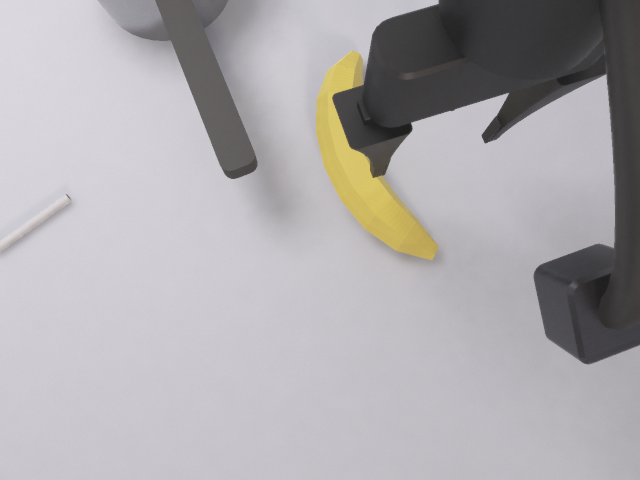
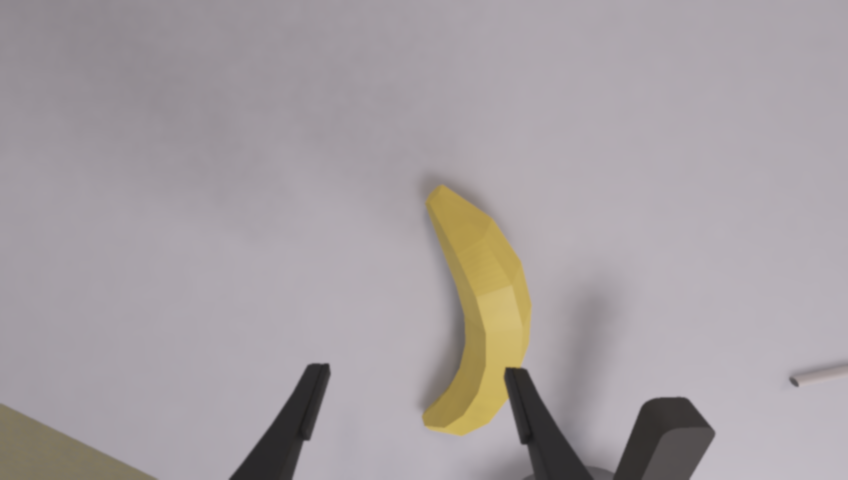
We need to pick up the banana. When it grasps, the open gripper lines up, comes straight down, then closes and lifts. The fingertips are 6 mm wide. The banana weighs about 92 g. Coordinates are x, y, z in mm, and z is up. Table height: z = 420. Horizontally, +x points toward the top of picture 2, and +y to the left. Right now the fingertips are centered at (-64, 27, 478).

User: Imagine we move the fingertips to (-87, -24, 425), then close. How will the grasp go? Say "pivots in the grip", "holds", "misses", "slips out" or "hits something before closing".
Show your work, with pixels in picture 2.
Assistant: Open fingertips: (454, 319) and (570, 321)
Their height above the table: 5 mm
Way in: clear.
The fingers overlap it by 24 mm from their tips.
Width at the pads: 33 mm
Once gripped, the pads press on it head-on.
Weight: about 92 g
Center of mass: (481, 341), 11 mm horizontally from the middle of where it's gripped
The pads can hold that.
Answer: holds

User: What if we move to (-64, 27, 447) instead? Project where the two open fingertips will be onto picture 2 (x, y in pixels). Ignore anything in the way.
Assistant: (348, 312) and (488, 315)

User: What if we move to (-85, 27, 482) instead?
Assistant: (335, 414) and (499, 417)

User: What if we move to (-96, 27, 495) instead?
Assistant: (330, 466) and (503, 468)
